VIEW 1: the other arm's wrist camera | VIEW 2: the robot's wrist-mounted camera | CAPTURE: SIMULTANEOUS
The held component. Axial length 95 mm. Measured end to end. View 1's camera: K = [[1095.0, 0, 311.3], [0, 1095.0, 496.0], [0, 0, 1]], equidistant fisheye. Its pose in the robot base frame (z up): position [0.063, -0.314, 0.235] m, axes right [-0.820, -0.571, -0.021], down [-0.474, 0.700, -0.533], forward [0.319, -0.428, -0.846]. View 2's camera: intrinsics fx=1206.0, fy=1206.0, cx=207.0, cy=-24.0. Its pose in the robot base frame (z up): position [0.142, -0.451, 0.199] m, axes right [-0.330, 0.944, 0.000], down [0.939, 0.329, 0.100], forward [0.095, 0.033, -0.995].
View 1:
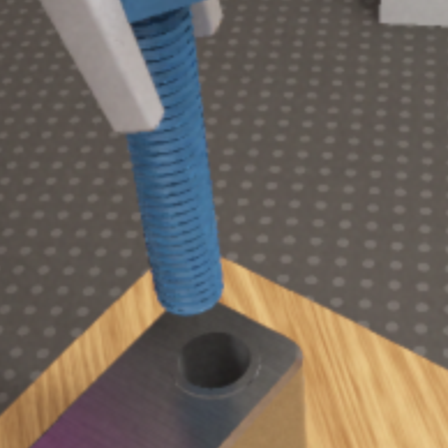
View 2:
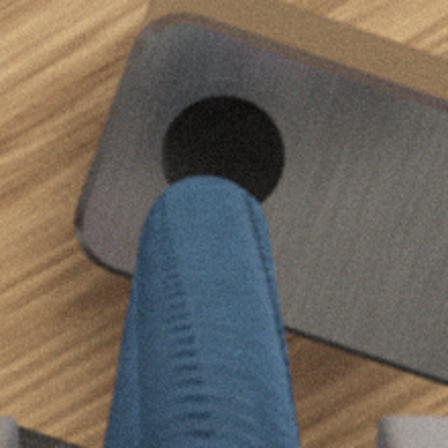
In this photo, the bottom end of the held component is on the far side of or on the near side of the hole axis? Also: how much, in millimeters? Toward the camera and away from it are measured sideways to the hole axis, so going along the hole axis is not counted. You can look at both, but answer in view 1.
far side, 4 mm
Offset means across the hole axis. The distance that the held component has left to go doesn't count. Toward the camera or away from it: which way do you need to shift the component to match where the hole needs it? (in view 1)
Toward
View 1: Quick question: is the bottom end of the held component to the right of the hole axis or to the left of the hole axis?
left
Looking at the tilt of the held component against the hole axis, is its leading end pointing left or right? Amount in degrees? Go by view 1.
0°
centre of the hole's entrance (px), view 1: [214, 359]
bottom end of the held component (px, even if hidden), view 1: [189, 291]
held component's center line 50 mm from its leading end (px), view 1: [163, 119]
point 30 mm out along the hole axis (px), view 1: [202, 273]
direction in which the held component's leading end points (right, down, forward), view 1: [0.02, 0.53, 0.85]
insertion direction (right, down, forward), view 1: [0.02, 0.53, 0.85]
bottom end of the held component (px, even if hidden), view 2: [204, 235]
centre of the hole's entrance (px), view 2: [223, 156]
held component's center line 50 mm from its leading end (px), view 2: [202, 423]
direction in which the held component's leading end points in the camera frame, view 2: [0.00, -0.10, 0.99]
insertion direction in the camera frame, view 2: [0.00, -0.10, 0.99]
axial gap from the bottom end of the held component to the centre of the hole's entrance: 20 mm
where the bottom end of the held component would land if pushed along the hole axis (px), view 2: [204, 190]
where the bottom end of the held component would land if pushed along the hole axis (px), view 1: [198, 348]
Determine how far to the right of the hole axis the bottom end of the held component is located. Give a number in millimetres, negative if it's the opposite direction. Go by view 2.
-3
